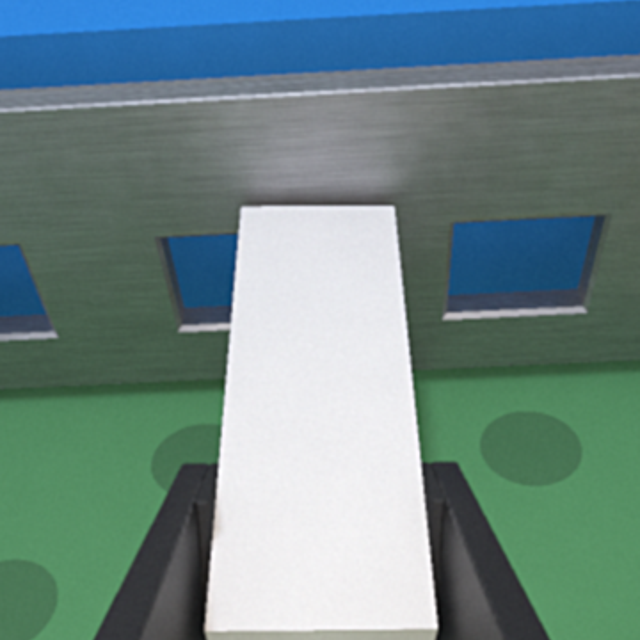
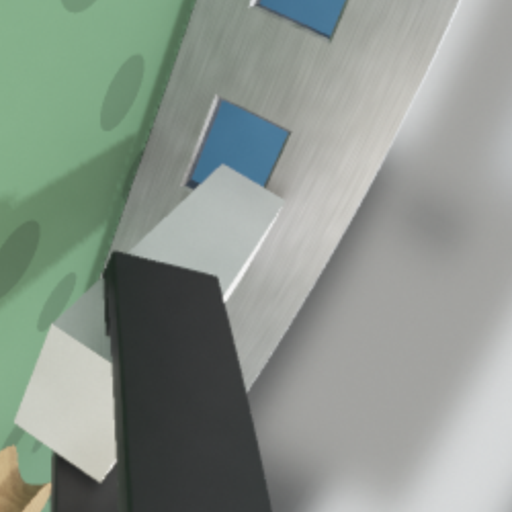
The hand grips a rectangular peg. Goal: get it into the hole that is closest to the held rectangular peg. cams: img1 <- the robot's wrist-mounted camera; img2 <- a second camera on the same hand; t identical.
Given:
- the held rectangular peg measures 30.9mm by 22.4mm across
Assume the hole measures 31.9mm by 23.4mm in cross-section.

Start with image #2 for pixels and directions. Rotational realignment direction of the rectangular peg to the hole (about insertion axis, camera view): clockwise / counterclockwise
counterclockwise

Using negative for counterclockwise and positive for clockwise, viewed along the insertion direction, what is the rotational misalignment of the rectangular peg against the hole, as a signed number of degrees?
+3°

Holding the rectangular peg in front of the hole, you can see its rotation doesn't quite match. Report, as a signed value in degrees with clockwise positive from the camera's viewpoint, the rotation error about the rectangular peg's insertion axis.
+3 degrees

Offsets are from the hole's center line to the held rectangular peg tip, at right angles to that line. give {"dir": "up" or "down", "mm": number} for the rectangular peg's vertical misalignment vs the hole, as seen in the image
{"dir": "down", "mm": 19.2}

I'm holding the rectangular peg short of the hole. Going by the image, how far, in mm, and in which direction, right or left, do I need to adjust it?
2.7 mm, left

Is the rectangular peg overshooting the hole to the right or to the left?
right
